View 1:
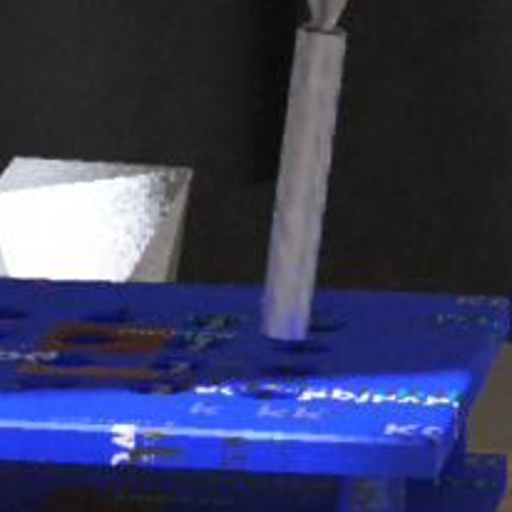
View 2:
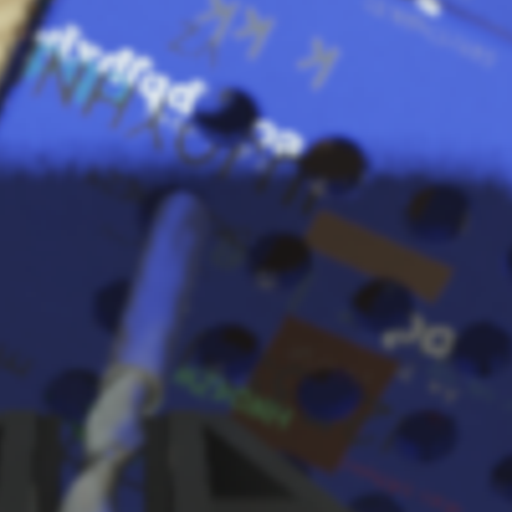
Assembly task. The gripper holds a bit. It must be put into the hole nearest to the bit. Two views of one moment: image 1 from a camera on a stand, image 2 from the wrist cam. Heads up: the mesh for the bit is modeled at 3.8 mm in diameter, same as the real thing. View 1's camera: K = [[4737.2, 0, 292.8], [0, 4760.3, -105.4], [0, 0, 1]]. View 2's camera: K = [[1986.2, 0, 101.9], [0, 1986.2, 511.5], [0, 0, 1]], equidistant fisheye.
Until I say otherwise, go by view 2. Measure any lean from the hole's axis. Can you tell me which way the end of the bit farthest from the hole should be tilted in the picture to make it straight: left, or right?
Right
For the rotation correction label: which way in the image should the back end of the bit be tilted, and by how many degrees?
Right, 7°
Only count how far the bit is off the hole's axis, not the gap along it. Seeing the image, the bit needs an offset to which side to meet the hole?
The left
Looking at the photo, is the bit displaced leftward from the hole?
No
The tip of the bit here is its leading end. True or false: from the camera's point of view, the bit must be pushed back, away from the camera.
True
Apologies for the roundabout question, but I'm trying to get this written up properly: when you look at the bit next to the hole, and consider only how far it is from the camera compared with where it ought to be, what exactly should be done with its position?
Move it farther from the camera
